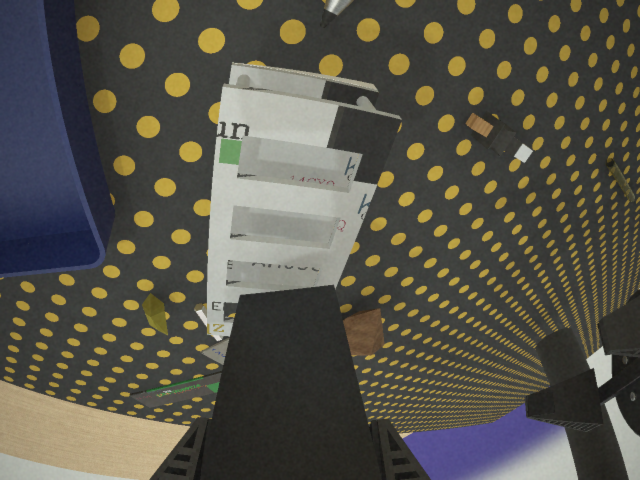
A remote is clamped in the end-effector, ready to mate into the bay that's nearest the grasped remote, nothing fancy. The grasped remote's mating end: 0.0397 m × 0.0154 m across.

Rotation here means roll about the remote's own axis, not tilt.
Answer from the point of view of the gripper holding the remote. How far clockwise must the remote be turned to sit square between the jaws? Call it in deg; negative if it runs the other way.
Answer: 5
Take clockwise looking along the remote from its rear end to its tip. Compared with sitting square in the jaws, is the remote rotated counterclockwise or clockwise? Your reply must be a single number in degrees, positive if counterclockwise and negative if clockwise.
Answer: 5
